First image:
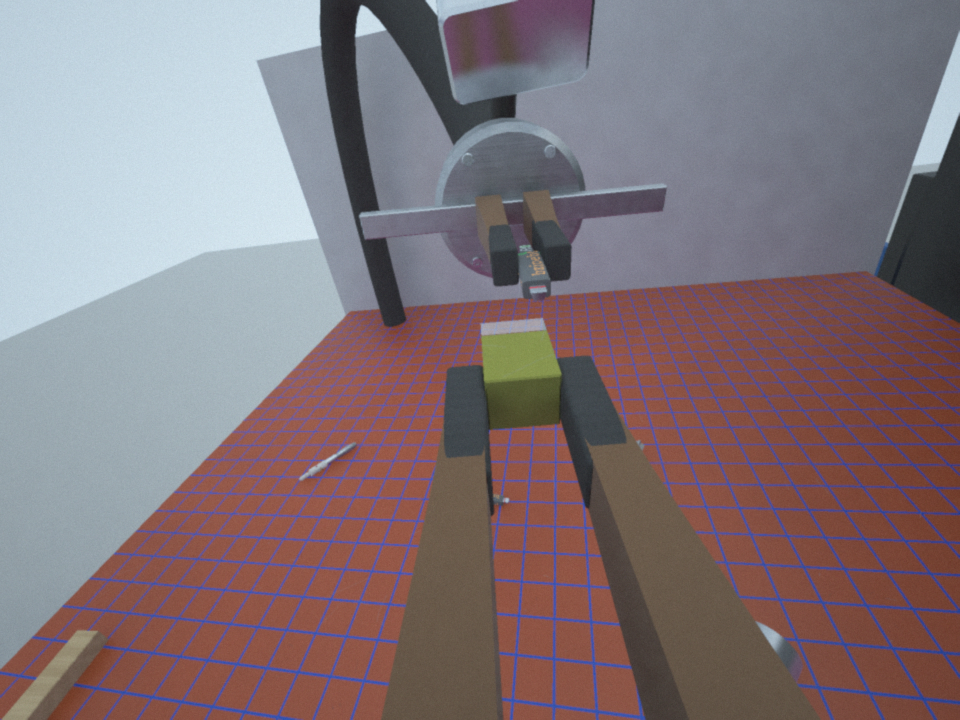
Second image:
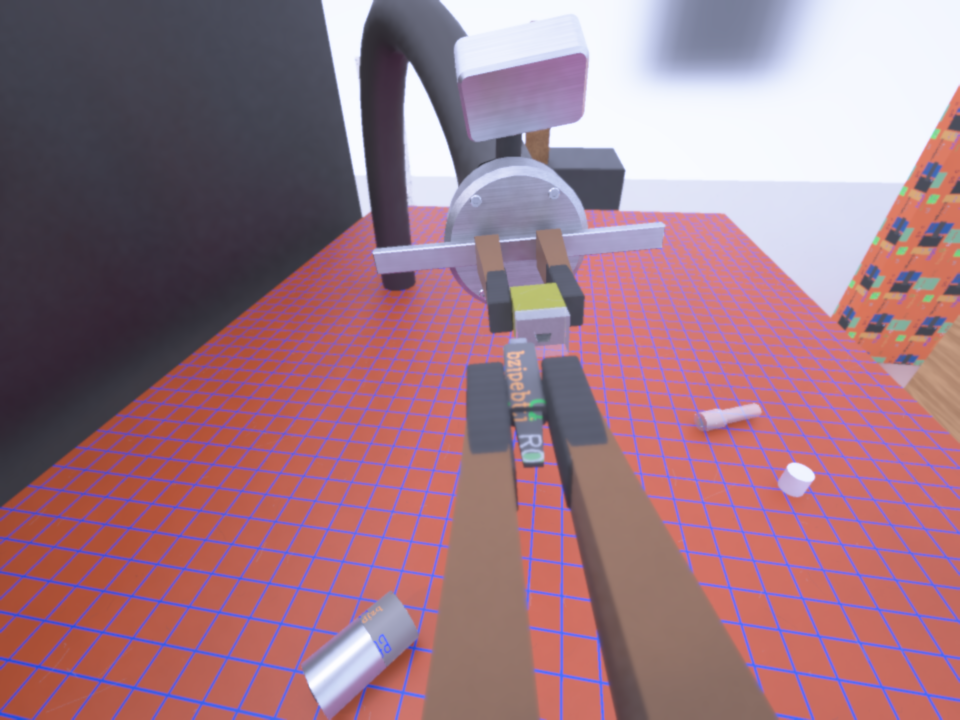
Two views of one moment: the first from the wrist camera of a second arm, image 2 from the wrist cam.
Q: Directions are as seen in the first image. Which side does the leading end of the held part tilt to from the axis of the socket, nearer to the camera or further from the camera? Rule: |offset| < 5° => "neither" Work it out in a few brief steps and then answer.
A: Leading end at (538, 296)
30 mm back along its center line: (527, 258)
If it were straight, that would be at (525, 258)
The difference has a component of 1.2 px further from the camera
At about 2.9 px/mm, that's 1.2 / 2.9 = 0.4 mm
Its rear end leans asin(0.4 / 30) = 1° that way, so its leading end points nearer to the camera
Answer: neither

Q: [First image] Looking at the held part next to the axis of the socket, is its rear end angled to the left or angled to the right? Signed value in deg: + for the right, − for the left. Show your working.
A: Leading end at (538, 296)
30 mm back along its center line: (527, 258)
If it were straight, that would be at (525, 258)
The difference has a component of 2.3 px to the right
At about 3.08 px/mm, that's 2.3 / 3.08 = 0.7 mm
Its rear end leans asin(0.7 / 30) = 1° that way, so its leading end points to the left
Answer: 1

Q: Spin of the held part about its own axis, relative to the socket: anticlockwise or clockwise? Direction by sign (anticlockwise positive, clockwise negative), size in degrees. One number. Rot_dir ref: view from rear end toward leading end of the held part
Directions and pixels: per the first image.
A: -1

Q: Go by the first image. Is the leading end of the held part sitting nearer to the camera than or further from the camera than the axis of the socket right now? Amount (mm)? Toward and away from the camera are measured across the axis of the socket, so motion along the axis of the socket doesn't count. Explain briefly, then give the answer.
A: The first image: leading end at (538, 296), socket at (512, 343)
The second image: leading end at (517, 342), socket at (543, 338)
Let g be the gap along the axis, d the offset away from the first image's camera, and s the offset to the right in the first image
s ≈ 9.6 mm
In the first image it looks 11.2 mm out along the axis: 0.52 g - 0.85 d + 0.07 s = 11.2
In the second image it looks -0.8 mm out along the axis: 0.53 g + 0.77 d - 0.36 s = -0.8
Solving: g = 12.2 mm, d = -4.9 mm
Answer: 4.9 mm nearer
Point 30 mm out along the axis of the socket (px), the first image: (503, 294)
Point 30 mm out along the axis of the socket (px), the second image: (562, 403)
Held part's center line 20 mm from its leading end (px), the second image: (524, 389)
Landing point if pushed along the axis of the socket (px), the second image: (513, 320)
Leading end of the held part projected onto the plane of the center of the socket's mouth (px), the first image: (546, 317)
